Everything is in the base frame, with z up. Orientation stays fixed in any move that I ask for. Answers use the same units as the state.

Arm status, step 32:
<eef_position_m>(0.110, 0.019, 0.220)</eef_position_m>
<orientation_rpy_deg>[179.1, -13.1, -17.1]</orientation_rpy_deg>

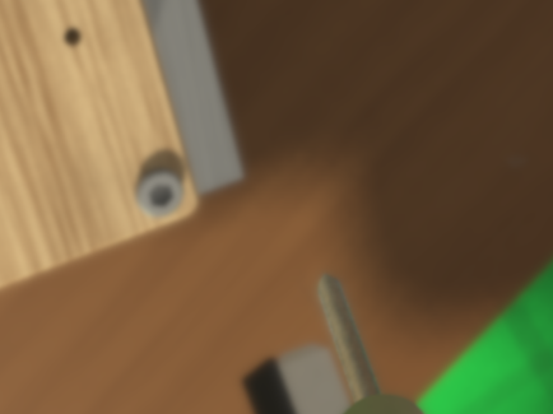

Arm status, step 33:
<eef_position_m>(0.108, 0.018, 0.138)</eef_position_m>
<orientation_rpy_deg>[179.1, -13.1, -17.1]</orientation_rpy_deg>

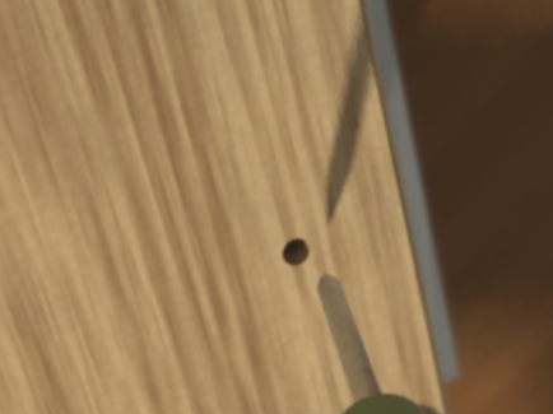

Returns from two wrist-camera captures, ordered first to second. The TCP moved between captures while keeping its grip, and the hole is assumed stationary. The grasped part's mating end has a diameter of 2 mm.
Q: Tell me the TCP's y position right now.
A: 0.018 m
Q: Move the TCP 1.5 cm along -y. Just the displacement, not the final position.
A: (0.000, -0.015, 0.000)
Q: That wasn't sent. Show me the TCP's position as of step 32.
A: (0.110, 0.019, 0.220)
